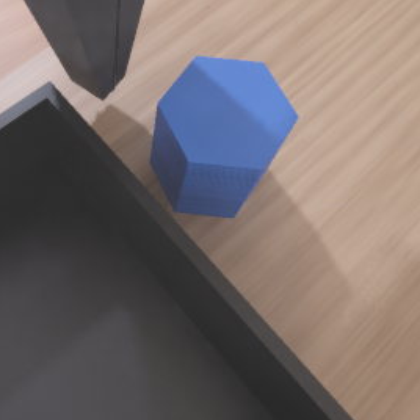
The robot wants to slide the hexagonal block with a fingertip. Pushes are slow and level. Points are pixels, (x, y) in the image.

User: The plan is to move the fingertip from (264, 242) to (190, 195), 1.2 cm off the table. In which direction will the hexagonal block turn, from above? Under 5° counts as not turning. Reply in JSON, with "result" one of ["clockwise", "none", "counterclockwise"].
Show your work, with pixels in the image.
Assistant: In the image, it goes mostly left.
The center of mass is at (216, 142). Projected to the push's height, it's at (211, 155).
The push's line passes below the center of mass.
Pushing left, below the center of mass, turns it clockwise.
Answer: {"result": "clockwise"}
